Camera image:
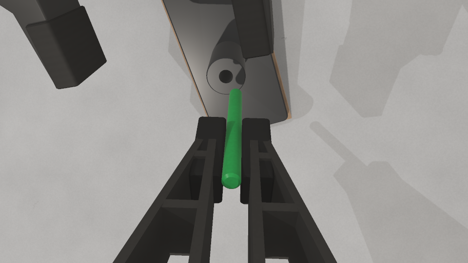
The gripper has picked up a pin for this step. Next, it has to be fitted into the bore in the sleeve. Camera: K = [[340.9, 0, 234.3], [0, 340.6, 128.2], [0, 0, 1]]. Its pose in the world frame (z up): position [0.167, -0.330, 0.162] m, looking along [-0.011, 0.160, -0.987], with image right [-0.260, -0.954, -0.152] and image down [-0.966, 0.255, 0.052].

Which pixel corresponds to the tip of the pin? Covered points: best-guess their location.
(235, 93)
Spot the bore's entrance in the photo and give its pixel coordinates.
(225, 76)
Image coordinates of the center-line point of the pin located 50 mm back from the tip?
(231, 168)
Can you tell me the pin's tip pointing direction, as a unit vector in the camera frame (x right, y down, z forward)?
[0.02, -0.47, 0.88]
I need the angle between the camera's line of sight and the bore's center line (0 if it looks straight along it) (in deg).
20°
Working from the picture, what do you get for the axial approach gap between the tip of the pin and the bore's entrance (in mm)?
7.2 mm
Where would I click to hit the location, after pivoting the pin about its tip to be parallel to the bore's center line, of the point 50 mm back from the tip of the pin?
(232, 169)
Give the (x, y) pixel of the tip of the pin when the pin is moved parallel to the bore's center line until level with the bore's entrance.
(236, 86)
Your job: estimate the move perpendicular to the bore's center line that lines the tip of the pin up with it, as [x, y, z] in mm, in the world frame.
[4.7, 2.6, 2.4]
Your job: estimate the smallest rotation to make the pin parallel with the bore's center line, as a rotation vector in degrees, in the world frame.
[0, 0, 0]
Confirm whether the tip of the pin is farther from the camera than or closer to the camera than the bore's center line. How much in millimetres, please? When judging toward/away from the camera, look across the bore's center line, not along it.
Farther, 3.9 mm
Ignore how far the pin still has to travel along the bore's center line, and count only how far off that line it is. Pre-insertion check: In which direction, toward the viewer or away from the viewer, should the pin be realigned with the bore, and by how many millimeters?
Toward the viewer, 3.9 mm
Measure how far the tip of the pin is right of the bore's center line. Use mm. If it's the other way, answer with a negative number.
+4.4
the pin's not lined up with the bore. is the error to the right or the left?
to the right
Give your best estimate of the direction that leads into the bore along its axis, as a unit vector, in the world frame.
[0.44, 0.00, -0.90]
